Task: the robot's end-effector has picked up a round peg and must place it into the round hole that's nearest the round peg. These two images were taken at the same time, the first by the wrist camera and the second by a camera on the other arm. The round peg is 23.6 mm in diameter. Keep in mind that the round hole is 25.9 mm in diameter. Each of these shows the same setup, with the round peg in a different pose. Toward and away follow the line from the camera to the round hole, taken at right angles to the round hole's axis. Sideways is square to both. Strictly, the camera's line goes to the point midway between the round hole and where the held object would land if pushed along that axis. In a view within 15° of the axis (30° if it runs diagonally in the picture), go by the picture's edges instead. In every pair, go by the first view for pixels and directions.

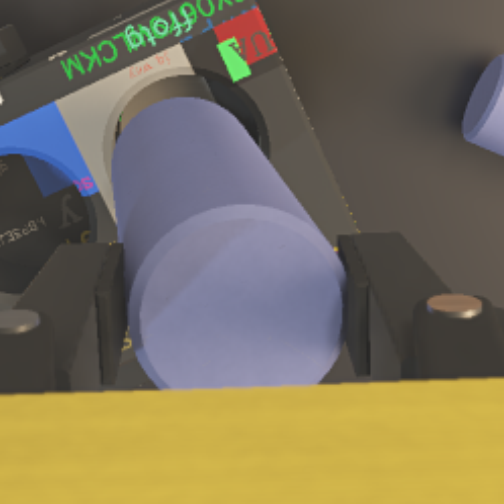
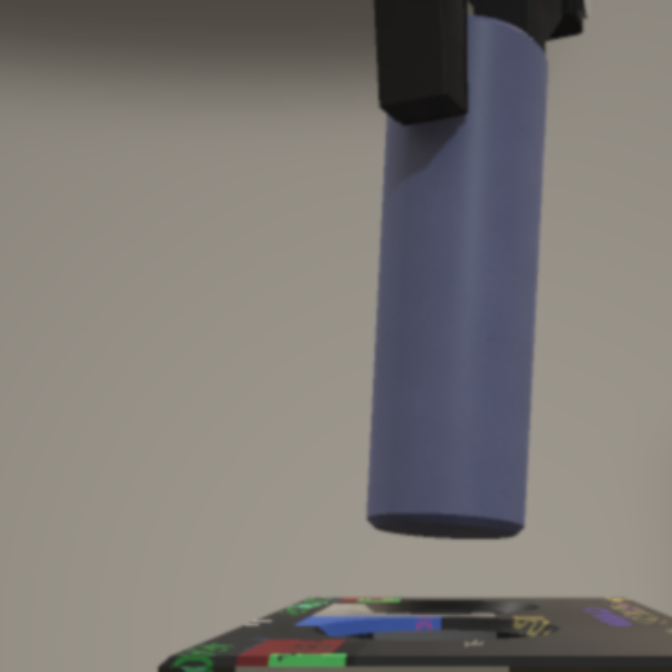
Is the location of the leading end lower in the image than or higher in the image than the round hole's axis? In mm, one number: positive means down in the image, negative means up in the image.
0.5
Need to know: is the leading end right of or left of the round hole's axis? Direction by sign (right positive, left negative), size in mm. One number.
-0.2

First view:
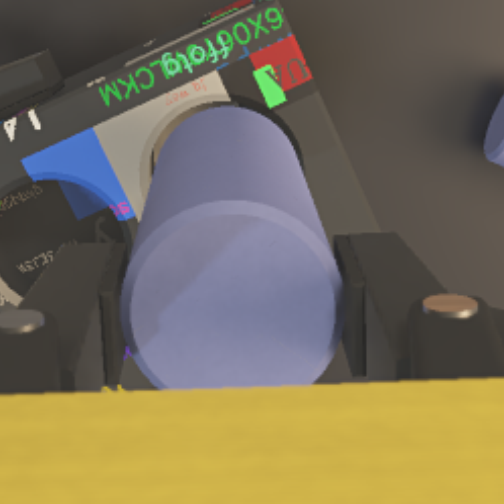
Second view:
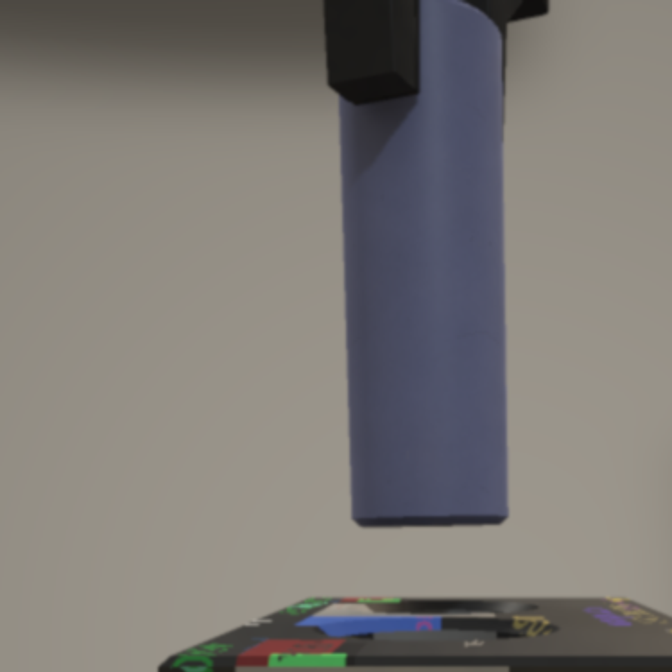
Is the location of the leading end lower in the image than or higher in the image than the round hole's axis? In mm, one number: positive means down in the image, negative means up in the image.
-2.5
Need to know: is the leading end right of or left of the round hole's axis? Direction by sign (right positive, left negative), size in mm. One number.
0.9

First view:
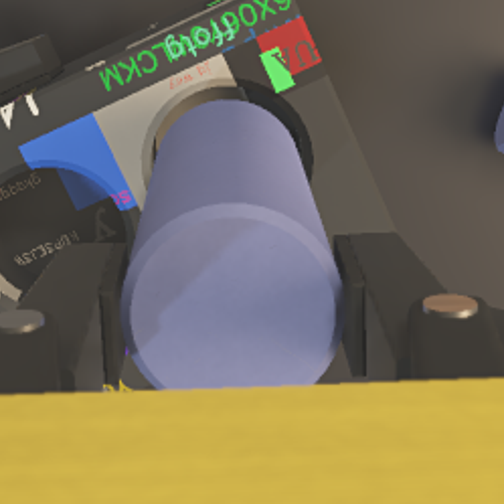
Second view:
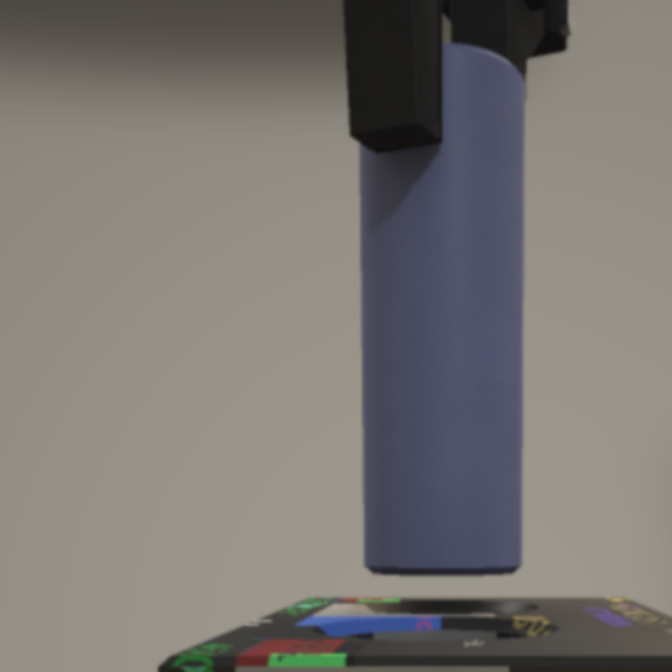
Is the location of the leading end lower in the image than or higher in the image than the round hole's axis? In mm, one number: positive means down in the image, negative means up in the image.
0.0
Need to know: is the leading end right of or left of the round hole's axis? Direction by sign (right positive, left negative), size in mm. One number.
0.0

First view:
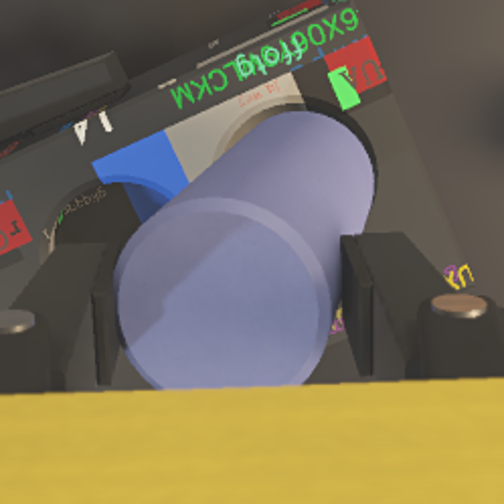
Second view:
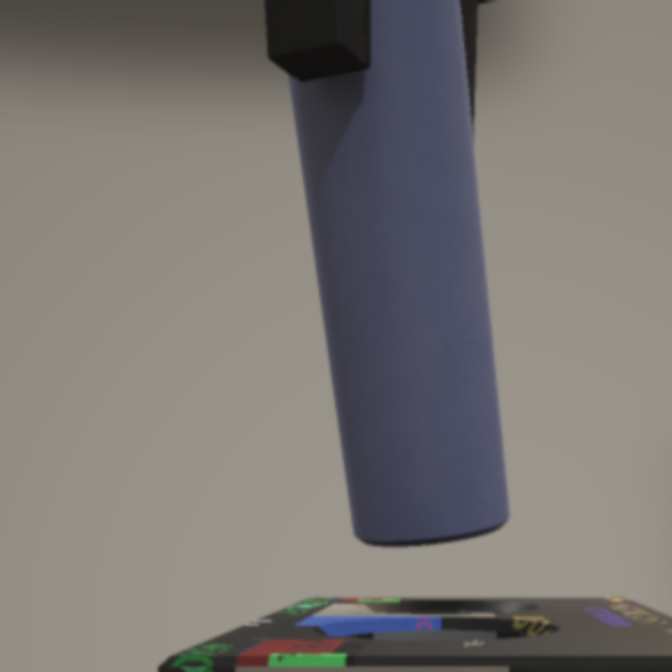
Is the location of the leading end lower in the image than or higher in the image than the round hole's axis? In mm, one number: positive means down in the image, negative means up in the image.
-1.9
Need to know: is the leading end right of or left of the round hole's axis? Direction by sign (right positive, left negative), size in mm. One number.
0.4

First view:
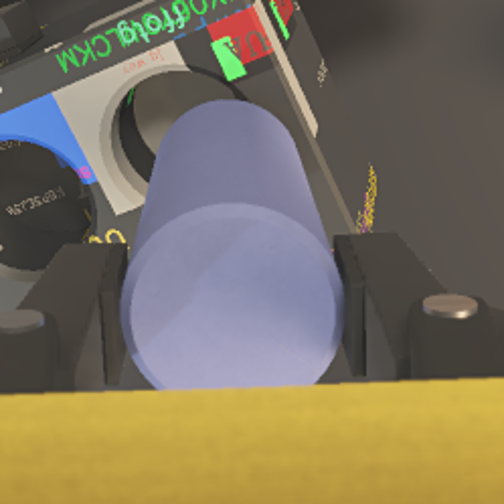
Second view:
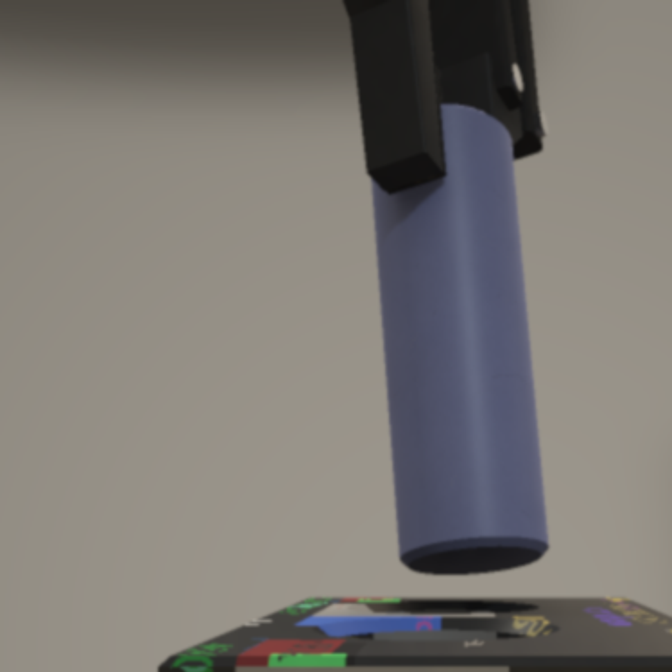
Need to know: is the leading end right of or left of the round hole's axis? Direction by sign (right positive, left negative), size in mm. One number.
8.5
